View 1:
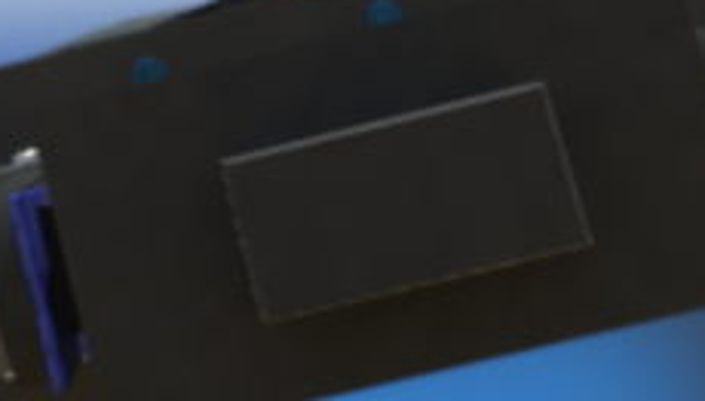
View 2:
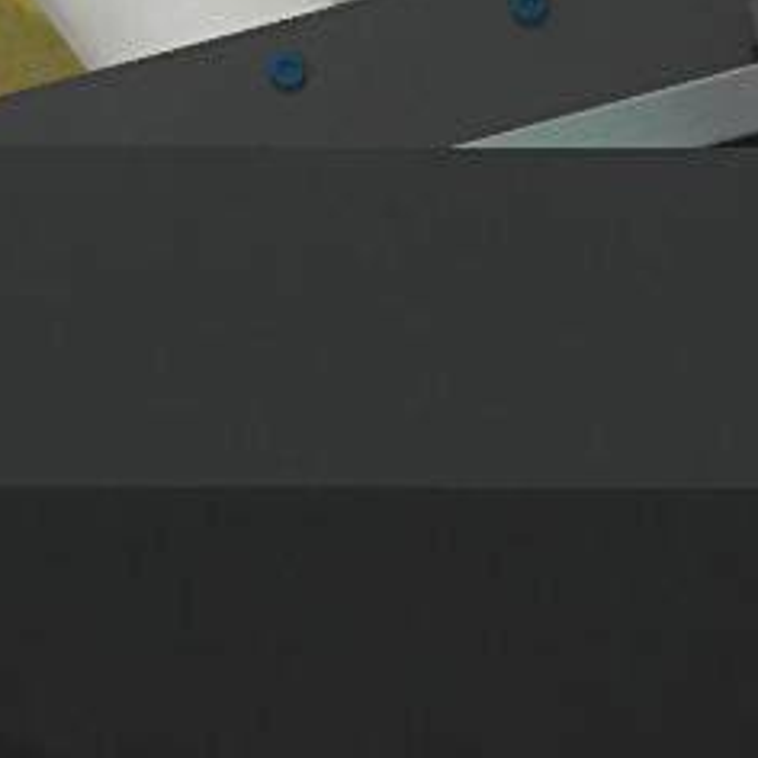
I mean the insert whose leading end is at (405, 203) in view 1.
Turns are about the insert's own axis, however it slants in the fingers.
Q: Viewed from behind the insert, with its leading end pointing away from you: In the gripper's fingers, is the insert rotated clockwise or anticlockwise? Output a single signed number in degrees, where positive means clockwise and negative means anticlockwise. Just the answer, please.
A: +0.2
